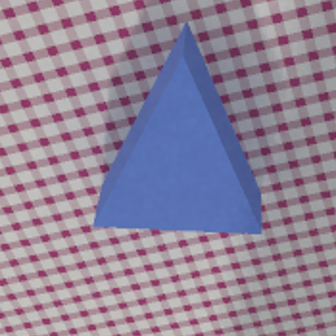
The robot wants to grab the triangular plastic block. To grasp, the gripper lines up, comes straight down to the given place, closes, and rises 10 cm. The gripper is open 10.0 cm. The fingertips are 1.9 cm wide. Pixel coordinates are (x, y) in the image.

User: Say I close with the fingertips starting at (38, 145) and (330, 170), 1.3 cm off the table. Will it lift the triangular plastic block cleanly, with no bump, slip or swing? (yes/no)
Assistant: yes
